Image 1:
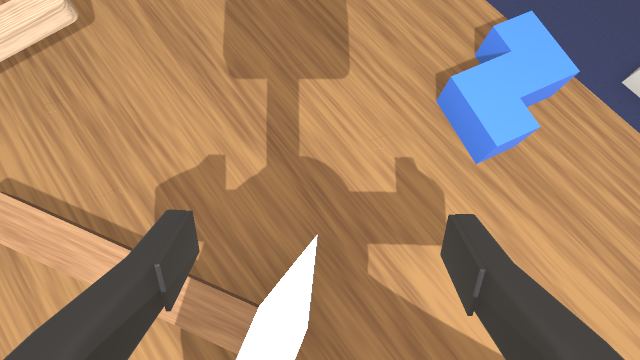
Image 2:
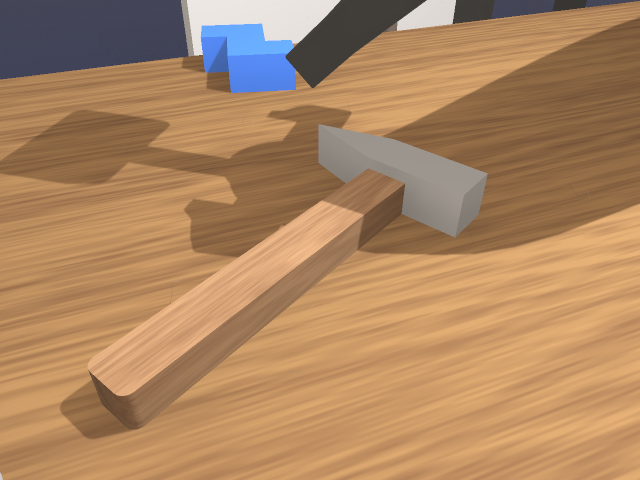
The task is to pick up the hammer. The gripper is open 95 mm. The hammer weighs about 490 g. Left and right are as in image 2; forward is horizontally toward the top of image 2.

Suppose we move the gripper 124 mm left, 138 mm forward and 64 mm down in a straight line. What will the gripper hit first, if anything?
The Z-shaped plastic part
